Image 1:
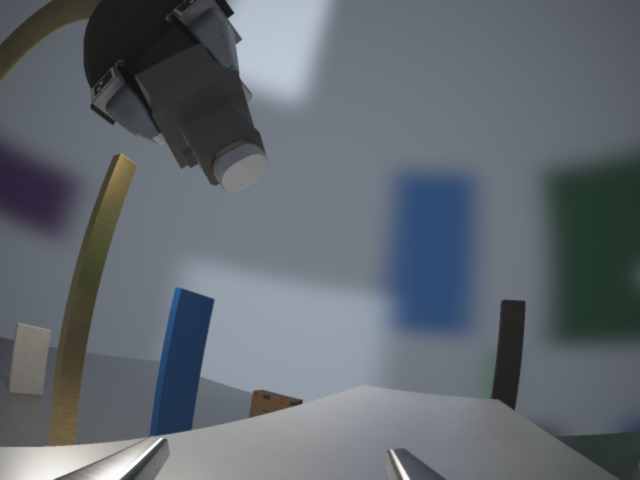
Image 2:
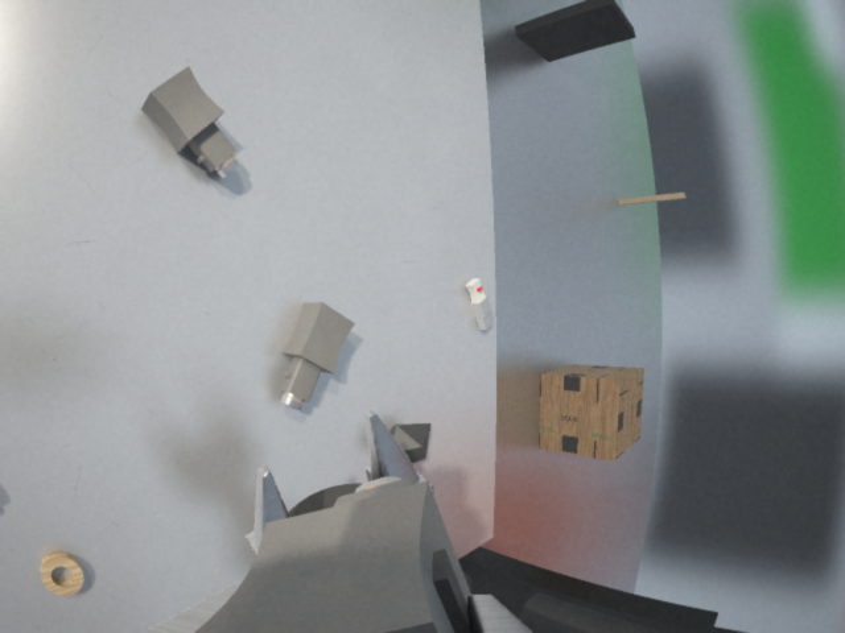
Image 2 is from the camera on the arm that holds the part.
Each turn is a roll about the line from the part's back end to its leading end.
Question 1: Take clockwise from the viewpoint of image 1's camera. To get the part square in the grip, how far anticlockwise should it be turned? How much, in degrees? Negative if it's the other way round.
19
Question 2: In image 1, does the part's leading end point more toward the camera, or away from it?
Toward
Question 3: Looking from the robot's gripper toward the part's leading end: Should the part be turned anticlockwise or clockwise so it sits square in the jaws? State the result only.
Clockwise
